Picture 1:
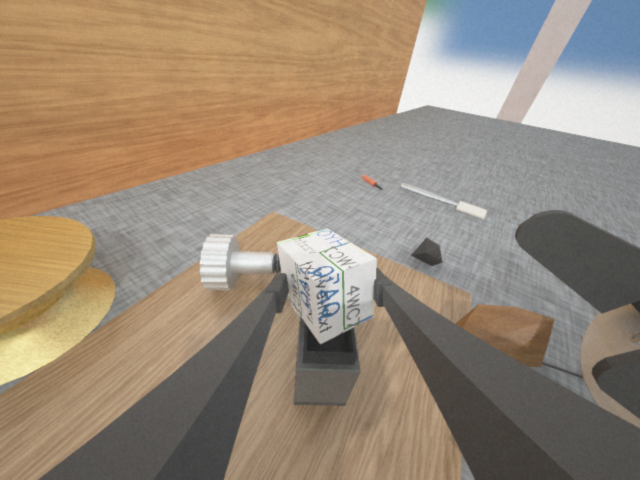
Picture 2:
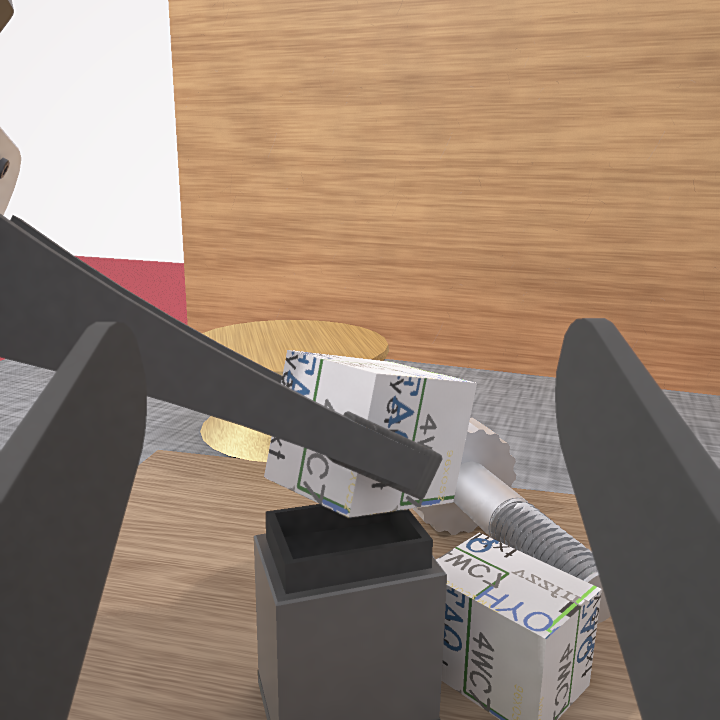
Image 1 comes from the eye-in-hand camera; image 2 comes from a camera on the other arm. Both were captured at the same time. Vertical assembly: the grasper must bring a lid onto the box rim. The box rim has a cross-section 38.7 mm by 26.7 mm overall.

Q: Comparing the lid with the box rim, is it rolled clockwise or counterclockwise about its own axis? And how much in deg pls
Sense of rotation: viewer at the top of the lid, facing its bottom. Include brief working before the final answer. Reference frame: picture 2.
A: Across its bottom, its midline runs from (321, 473) to (405, 510)
Matched to the box rim, that would run from (344, 474) to (381, 510)
So it's rolled about 29° counterclockwise
Answer: 29° counterclockwise
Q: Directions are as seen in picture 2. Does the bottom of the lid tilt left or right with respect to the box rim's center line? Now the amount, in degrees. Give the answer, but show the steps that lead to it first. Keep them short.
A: Bottom at (361, 490)
30 mm back along its center line: (382, 381)
If it were straight, that would be at (362, 385)
The difference has a component of 20.1 px right
At about 3.82 px/mm, that's 20.1 / 3.82 = 5.3 mm
Its top leans asin(5.3 / 30) = 10° that way, so its bottom points left
Answer: 10° left
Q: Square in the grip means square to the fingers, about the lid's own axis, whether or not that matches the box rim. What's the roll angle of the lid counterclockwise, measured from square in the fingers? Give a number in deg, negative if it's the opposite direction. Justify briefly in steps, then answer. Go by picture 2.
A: Across its bottom, its midline runs from (321, 473) to (405, 510)
Square in the fingers, that would run from (343, 474) to (382, 510)
So it's rolled about 28° counterclockwise
Answer: 28
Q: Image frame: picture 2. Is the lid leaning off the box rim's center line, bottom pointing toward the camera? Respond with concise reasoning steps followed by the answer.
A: If it were straight, the lid would be seen about 63° from end-on
It's seen about 76° from end-on
Its top leans 76 - 63 = 13° away from the camera, so its bottom points toward the camera
Answer: Yes
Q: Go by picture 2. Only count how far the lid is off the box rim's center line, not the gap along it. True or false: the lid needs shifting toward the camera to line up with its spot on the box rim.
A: True
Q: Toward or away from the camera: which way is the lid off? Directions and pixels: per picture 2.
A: Away from the camera
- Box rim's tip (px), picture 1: (329, 321)
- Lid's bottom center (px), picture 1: (325, 304)
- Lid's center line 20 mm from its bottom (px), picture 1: (323, 273)
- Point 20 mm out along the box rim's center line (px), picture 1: (333, 298)
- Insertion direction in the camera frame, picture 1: [-0.09, 0.78, 0.62]
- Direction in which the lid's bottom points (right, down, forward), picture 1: [0.06, 0.90, 0.43]
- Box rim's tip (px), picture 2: (346, 525)
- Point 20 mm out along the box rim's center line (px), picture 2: (346, 456)
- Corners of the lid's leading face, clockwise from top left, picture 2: (263, 478), (370, 470), (452, 503), (348, 518)
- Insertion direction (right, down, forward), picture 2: [-0.01, 0.96, 0.28]
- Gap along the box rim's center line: 8.1 mm
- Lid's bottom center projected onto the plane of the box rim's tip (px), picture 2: (360, 517)
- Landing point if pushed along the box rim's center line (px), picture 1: (324, 313)
